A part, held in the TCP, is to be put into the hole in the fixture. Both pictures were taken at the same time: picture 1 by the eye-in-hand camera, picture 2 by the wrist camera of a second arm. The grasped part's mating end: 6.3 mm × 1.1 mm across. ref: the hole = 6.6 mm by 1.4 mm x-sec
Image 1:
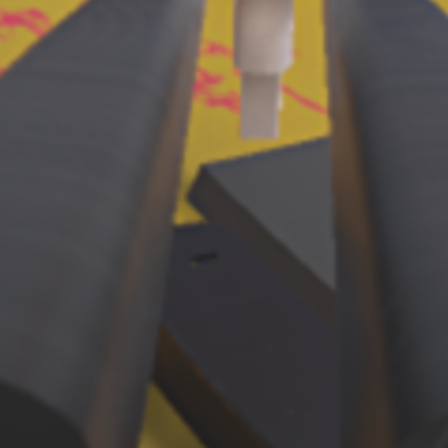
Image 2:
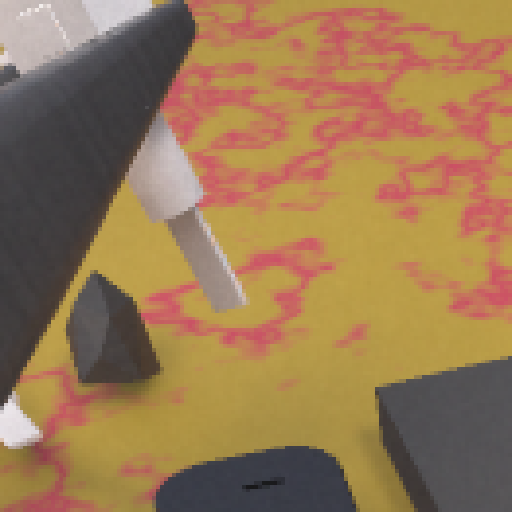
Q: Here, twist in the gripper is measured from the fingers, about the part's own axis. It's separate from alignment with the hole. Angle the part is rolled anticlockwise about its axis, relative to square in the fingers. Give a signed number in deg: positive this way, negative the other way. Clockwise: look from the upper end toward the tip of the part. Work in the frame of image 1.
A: 0
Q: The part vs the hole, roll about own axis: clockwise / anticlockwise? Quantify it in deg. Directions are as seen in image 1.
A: 41° clockwise
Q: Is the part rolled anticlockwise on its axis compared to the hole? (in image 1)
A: no
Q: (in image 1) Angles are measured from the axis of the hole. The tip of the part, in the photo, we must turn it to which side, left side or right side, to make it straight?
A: left
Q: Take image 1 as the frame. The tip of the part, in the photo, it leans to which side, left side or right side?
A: right
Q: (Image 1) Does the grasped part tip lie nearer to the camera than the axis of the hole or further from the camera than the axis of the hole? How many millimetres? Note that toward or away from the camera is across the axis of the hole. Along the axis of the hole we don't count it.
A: 0.8 mm further
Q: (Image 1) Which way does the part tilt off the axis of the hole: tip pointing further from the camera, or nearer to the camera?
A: further
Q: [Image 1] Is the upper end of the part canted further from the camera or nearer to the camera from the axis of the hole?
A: nearer
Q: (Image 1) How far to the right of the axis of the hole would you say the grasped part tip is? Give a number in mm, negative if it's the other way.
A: -0.9
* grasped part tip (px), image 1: (258, 136)
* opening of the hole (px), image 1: (204, 257)
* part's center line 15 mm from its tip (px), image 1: (261, 62)
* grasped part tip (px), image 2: (231, 306)
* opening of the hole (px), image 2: (264, 484)
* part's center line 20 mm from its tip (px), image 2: (157, 171)
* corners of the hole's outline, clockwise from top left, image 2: (242, 485), (284, 477), (285, 482), (243, 490)
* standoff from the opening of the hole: 27.6 mm
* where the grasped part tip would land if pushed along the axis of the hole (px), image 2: (263, 479)
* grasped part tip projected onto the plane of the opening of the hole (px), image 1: (200, 253)
